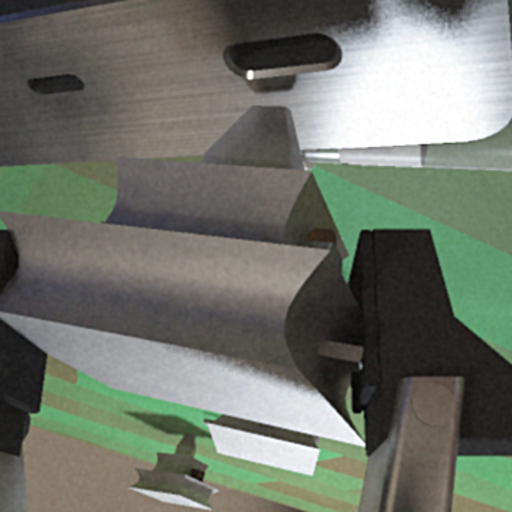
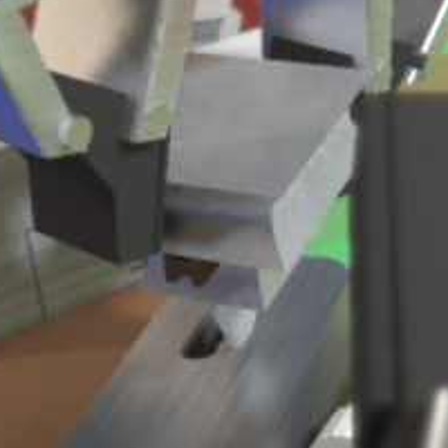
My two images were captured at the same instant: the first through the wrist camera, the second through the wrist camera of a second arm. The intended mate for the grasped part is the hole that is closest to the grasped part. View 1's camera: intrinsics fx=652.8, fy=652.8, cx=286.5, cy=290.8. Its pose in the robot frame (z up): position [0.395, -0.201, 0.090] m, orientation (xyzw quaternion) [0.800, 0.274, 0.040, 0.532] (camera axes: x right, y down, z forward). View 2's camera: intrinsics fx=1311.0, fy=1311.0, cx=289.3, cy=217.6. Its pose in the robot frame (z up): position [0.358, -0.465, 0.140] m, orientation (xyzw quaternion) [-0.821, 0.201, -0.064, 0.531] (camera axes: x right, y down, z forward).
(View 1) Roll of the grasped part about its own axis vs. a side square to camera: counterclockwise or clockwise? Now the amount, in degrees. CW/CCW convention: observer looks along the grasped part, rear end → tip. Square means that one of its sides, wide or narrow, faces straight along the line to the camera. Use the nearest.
30° counterclockwise
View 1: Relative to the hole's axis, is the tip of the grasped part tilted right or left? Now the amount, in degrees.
1° right
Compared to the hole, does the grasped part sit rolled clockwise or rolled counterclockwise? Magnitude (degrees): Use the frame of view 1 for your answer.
5° clockwise
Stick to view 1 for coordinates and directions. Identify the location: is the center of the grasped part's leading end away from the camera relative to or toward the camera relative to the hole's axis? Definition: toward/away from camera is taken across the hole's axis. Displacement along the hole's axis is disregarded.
Away
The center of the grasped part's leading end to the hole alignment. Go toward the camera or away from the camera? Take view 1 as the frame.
Toward
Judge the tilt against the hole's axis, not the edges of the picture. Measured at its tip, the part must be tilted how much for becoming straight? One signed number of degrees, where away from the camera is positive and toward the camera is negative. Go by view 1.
+6°
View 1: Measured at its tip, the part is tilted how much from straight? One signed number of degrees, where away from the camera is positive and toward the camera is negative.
-6°
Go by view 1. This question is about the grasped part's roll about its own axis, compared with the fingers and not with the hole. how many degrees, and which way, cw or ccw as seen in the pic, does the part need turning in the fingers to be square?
17° cw
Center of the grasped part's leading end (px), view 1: (270, 110)
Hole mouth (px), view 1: (281, 57)
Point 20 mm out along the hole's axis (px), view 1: (244, 170)
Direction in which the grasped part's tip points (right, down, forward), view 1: [0.27, -0.90, 0.33]
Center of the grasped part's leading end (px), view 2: (241, 337)
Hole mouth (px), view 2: (209, 333)
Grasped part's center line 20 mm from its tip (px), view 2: (233, 239)
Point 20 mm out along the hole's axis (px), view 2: (194, 233)
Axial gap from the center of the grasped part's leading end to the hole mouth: 2.1 mm
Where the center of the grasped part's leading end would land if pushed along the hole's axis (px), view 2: (243, 347)
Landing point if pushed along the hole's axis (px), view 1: (273, 99)
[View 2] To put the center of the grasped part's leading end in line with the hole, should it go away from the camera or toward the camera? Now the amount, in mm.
6.9 mm away
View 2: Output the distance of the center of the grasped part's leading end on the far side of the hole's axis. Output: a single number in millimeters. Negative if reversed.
-6.9
